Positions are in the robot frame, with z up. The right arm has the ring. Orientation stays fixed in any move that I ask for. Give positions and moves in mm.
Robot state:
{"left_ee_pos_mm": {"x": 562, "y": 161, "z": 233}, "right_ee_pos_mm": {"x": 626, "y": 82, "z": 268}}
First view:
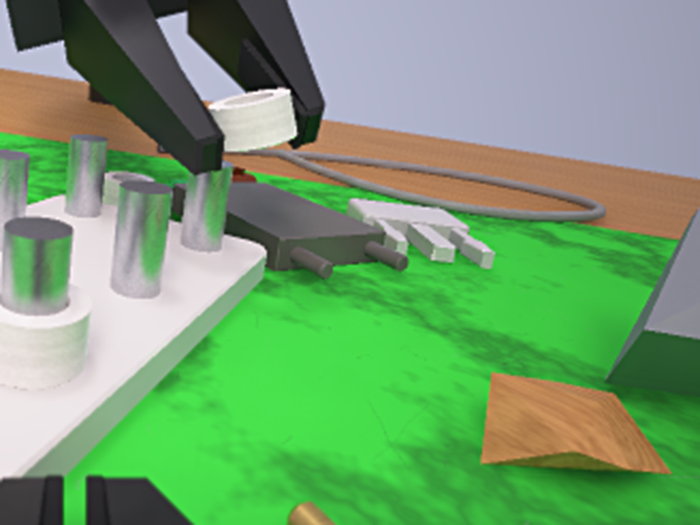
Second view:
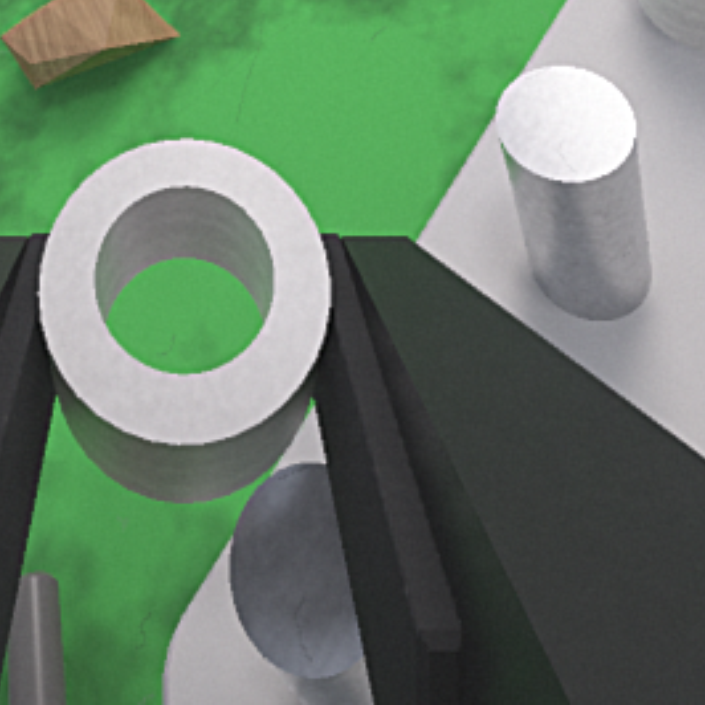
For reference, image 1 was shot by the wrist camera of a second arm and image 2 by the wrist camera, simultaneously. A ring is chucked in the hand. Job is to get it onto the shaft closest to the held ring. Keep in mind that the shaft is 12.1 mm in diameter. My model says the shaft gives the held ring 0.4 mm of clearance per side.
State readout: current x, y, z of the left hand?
{"x": 562, "y": 161, "z": 233}
